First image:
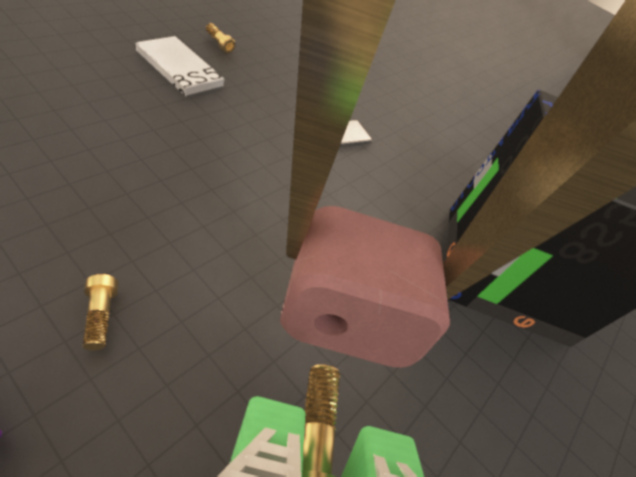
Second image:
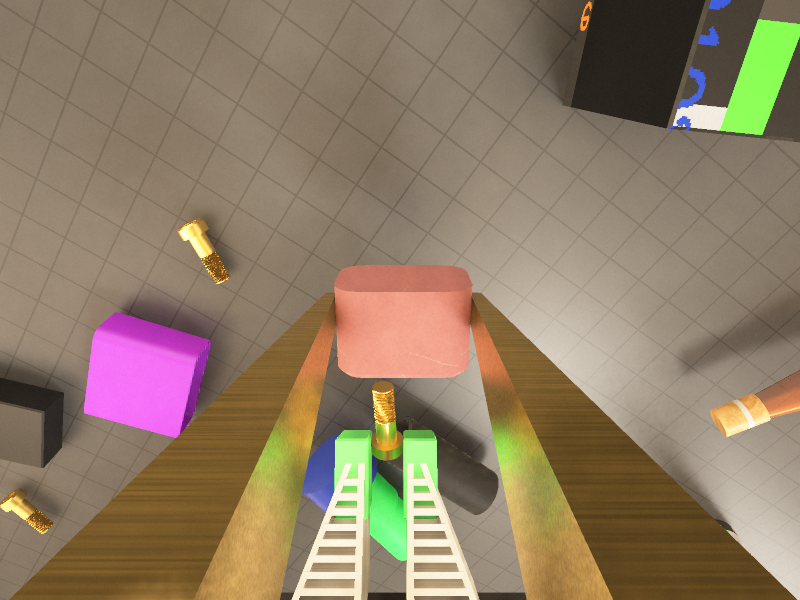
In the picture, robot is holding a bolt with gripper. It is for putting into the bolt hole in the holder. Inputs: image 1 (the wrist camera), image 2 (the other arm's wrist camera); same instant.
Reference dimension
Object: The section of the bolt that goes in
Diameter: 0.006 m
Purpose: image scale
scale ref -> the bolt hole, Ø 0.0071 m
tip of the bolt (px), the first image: (324, 371)
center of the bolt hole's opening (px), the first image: (331, 325)
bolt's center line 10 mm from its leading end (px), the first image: (319, 426)
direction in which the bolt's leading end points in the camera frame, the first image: [0.11, -0.74, 0.67]
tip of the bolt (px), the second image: (382, 386)
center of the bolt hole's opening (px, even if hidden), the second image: (380, 358)
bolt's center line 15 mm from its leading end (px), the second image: (386, 431)
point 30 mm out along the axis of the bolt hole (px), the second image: (381, 455)
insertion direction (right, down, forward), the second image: [0.00, -0.95, -0.33]
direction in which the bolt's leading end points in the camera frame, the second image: [-0.05, -0.91, -0.41]
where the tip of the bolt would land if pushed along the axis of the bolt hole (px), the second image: (382, 355)
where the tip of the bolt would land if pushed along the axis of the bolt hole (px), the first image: (330, 330)

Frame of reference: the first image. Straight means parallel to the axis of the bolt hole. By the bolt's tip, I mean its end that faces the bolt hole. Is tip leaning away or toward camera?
toward

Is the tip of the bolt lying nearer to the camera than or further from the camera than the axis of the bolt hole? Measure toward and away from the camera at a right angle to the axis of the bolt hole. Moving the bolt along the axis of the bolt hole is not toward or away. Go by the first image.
further

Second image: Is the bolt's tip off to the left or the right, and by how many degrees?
The left, 3°

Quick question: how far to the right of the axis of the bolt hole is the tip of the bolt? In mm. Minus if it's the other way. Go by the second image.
0.6

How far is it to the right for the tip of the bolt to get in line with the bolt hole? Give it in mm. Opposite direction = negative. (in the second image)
-0.6
